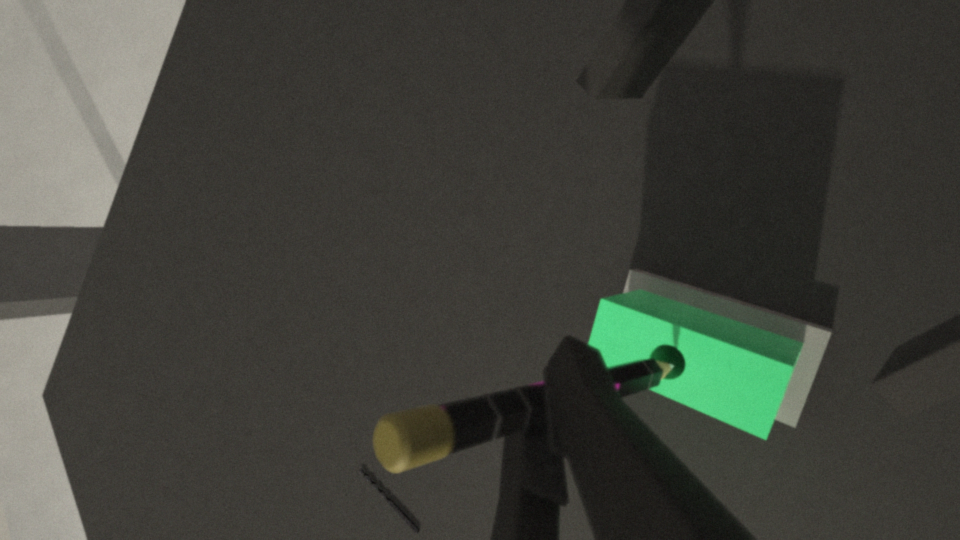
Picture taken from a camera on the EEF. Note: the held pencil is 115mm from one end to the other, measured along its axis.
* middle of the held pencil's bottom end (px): (671,366)
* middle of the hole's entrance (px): (666,362)
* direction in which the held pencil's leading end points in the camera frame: [0.67, 0.03, 0.74]
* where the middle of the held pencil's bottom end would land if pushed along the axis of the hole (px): (674,364)
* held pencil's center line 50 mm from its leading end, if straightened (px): (615,406)
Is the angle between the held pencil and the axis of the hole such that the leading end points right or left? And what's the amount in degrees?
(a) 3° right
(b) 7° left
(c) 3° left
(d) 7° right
d
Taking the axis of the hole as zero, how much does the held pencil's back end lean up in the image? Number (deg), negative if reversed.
4
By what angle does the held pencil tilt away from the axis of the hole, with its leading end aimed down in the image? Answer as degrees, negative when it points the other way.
4
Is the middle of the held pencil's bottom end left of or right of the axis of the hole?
right
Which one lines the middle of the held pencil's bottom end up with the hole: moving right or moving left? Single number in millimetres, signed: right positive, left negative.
-2.3
